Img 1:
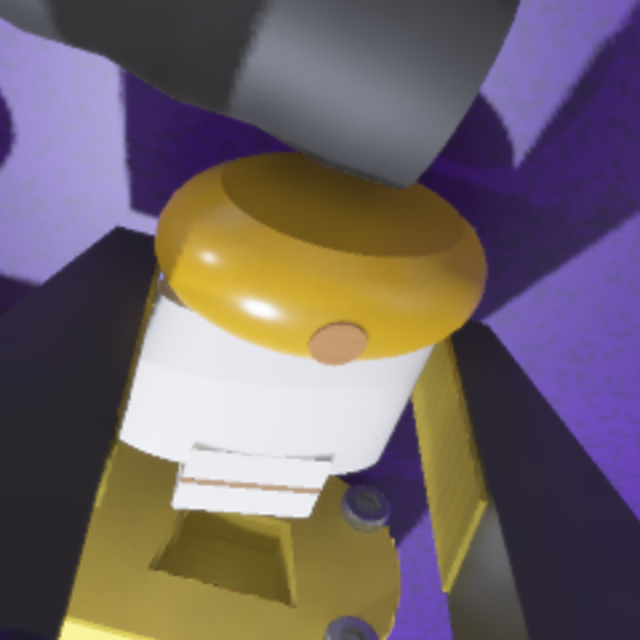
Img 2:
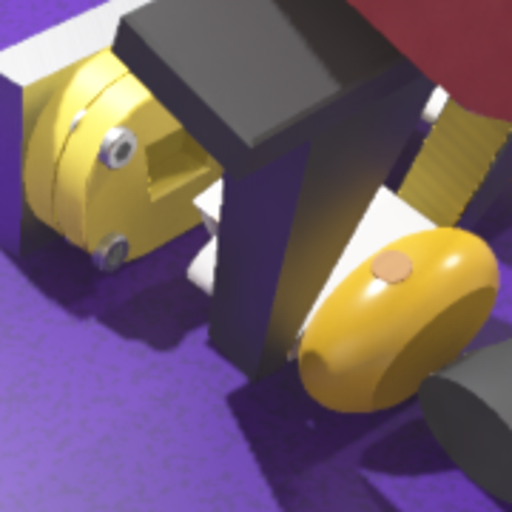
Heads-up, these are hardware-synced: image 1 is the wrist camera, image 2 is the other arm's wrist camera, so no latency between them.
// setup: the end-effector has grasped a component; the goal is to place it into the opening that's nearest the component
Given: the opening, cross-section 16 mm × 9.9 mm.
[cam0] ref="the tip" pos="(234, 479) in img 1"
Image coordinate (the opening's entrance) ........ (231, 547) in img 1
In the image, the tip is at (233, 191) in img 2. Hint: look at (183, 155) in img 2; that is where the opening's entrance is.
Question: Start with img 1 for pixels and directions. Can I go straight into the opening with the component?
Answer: Not yet. Tilt the component's rear end 2° left and 4° towards the camera, pivoting on its tip. Turn it 16° clockwise, as seen from its rear end. Shift the component 2.1 mm right and 2.3 mm towards the camera. Then push it straight in.
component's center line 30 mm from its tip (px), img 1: (315, 279)
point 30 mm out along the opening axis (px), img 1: (293, 372)
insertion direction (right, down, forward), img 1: [-0.23, 0.75, 0.62]
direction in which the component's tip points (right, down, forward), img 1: [-0.28, 0.78, 0.56]
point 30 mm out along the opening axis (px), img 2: (337, 253)
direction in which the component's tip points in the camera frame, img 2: [-0.64, -0.58, 0.51]
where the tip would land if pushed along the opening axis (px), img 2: (191, 164)
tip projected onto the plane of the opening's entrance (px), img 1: (219, 526)
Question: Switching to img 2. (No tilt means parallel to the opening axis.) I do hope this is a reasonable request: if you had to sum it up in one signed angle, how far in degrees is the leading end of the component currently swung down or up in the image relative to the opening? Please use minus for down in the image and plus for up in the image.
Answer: +5°
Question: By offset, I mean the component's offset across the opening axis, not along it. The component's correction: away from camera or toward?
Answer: Toward the camera.
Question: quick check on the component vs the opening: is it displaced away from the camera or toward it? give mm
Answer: away from the camera, 3.1 mm
